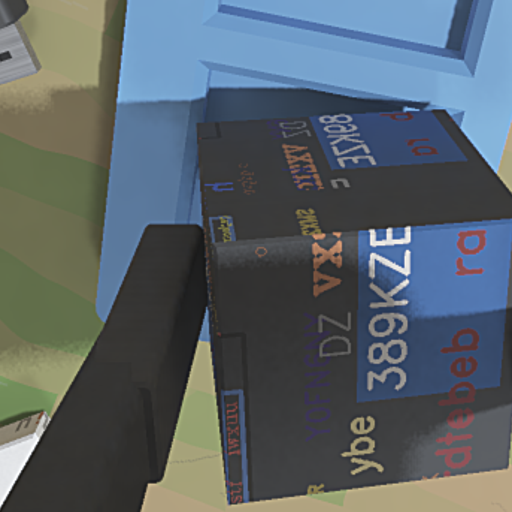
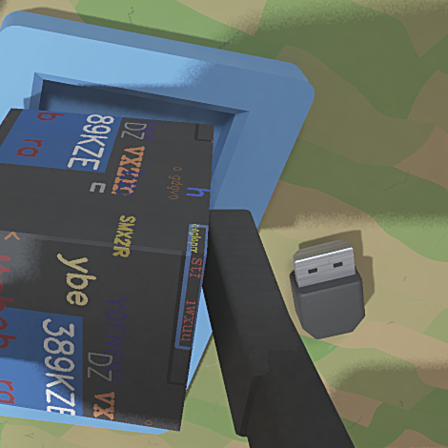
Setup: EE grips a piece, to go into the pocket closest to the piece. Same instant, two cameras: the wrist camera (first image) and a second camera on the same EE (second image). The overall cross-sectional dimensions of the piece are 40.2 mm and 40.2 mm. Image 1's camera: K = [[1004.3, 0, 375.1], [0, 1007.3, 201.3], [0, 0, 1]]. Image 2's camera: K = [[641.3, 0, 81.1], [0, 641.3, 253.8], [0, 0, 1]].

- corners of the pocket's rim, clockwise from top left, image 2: (42, 83), (237, 118), (182, 268), (16, 243)
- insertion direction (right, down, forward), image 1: [-0.02, -0.42, 0.91]
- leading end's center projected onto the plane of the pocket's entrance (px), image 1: (324, 208)
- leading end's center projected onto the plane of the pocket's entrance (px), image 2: (107, 183)
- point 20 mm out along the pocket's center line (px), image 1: (303, 261)
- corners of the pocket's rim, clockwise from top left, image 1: (207, 73), (450, 119), (398, 324), (176, 287)
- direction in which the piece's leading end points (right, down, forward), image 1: [-0.21, -0.42, 0.89]
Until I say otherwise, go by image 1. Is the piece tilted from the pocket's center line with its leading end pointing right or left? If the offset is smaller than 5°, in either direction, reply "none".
left
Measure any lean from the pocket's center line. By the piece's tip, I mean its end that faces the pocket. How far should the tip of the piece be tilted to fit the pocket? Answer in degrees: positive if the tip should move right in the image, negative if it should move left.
+10.7°
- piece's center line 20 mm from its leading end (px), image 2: (91, 257)
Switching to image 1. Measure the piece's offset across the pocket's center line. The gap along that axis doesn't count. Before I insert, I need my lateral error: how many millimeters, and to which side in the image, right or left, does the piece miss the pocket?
2.8 mm, right
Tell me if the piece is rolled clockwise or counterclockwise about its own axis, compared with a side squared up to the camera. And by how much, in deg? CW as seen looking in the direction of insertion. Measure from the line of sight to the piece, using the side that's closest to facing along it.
clockwise, 17.5°
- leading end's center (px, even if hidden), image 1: (323, 227)
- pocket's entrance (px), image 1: (308, 206)
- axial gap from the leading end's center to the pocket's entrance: 7.3 mm
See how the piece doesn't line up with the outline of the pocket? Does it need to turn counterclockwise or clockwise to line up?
clockwise
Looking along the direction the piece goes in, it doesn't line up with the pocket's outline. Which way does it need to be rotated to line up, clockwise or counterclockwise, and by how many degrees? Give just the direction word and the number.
clockwise 10.8
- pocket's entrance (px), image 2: (119, 185)
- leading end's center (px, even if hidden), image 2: (108, 201)
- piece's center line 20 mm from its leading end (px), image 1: (344, 285)
